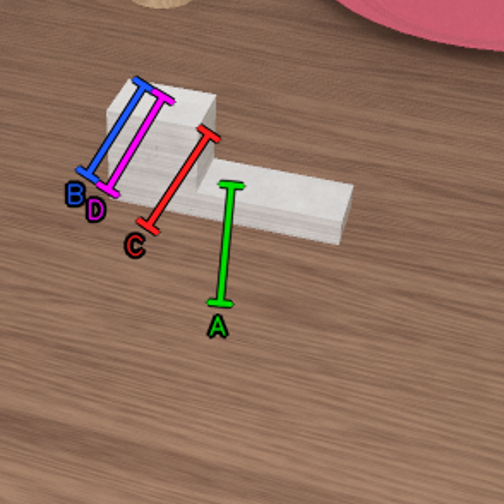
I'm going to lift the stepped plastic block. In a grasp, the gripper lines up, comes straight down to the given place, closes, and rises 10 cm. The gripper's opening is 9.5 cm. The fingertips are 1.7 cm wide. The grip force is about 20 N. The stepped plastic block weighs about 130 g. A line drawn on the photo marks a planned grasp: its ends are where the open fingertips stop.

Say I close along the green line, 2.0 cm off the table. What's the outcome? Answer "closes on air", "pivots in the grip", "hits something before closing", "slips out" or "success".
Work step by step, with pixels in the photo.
Open fingertips: (220, 303) and (231, 185)
Way in: clear.
Between the pads: nothing. They close 0.4 cm short of it.
Answer: closes on air
